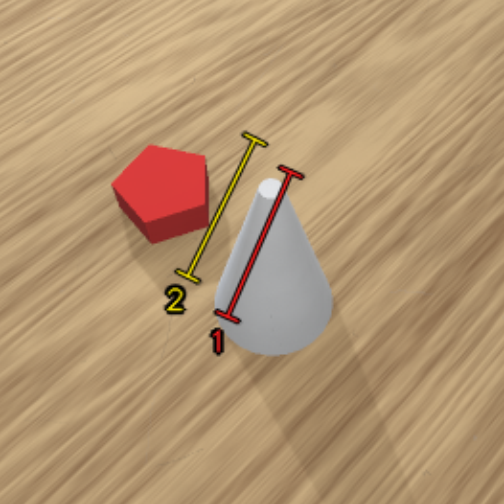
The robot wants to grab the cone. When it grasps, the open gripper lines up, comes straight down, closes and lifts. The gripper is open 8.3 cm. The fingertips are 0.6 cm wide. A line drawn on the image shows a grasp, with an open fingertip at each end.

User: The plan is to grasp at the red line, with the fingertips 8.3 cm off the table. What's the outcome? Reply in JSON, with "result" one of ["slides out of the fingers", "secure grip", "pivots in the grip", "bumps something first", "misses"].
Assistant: {"result": "secure grip"}
